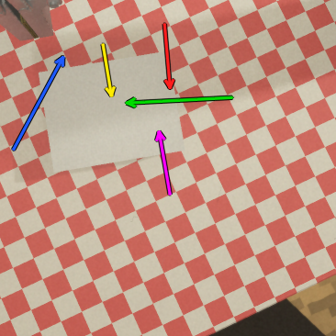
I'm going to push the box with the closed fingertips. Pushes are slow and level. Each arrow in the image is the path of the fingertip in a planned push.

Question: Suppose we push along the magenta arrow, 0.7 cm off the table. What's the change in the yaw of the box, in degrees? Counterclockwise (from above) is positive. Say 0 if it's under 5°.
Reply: 20
